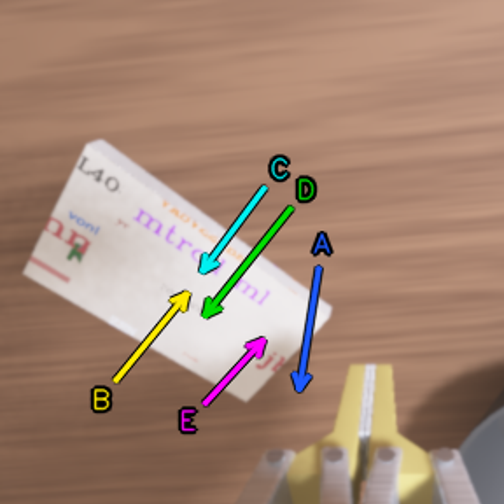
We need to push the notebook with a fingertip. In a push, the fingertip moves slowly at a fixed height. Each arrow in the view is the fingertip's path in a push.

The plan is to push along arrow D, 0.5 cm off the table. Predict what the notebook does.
It slides, and turns clockwise by about 30° (seen from above).
